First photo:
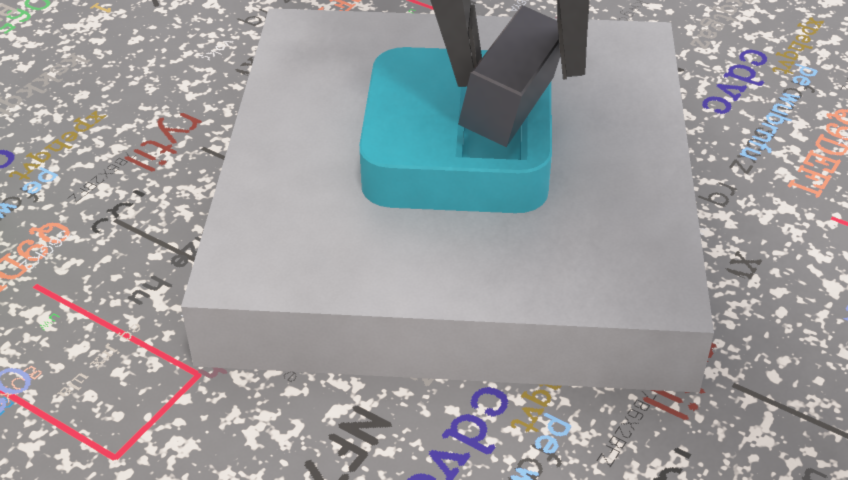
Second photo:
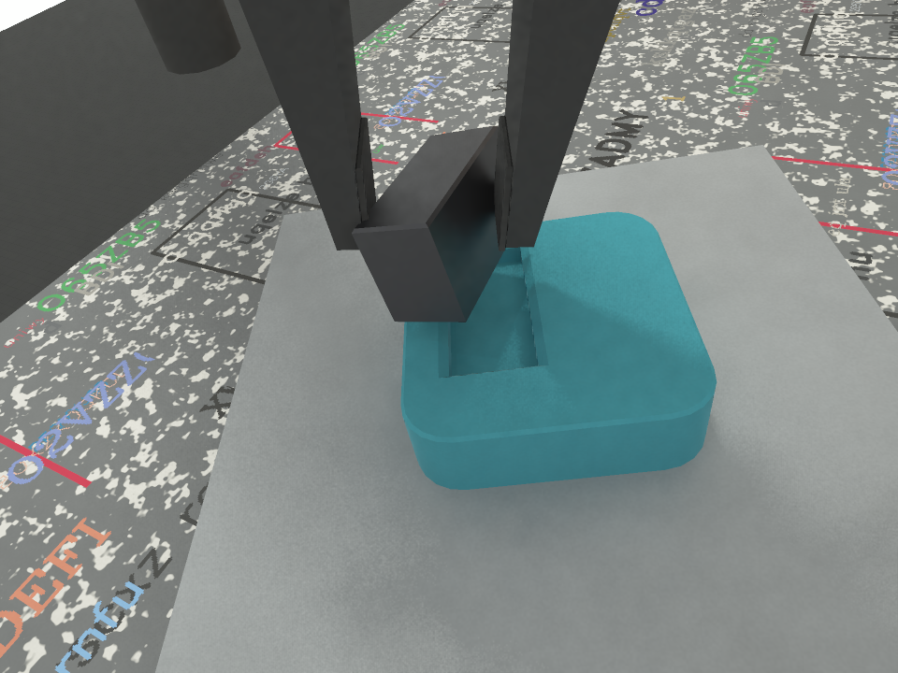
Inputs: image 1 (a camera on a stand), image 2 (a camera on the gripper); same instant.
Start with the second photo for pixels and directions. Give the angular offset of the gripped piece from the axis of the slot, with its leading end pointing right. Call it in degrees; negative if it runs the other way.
9
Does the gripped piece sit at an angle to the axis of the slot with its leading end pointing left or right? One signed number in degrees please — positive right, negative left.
9
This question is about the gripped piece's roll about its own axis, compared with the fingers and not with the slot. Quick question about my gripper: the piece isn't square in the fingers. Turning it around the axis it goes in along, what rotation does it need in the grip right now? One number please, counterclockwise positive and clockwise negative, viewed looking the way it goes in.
25°
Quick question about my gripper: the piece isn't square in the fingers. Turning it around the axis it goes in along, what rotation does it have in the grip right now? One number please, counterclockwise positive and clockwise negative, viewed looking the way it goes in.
-25°
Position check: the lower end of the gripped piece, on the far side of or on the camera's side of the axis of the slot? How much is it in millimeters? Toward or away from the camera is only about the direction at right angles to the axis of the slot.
far side, 3.3 mm
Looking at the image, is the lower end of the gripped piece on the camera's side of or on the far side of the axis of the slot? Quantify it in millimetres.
far side, 3.3 mm
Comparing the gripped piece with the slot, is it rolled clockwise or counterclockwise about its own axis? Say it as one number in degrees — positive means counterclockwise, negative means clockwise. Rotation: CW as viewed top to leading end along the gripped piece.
-22
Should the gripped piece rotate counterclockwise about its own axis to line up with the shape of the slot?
yes
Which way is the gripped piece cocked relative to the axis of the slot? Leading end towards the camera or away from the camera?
towards
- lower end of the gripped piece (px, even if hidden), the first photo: (506, 101)
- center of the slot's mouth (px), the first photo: (493, 115)
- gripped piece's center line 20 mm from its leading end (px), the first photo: (519, 57)
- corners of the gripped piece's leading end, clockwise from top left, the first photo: (508, 59), (550, 79), (504, 146), (460, 125)
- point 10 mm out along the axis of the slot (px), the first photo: (494, 92)
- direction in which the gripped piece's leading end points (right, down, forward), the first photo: [-0.15, 0.62, 0.77]
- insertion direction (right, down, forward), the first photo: [0.00, 0.72, 0.69]
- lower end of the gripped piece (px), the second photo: (463, 267)
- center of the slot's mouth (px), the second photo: (486, 299)
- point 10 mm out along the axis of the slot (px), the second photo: (481, 267)
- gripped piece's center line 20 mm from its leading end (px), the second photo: (435, 192)
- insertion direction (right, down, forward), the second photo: [0.16, 0.69, 0.70]
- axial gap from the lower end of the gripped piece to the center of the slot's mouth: 8.4 mm
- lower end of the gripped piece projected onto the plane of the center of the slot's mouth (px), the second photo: (468, 293)
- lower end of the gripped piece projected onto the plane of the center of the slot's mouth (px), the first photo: (505, 121)
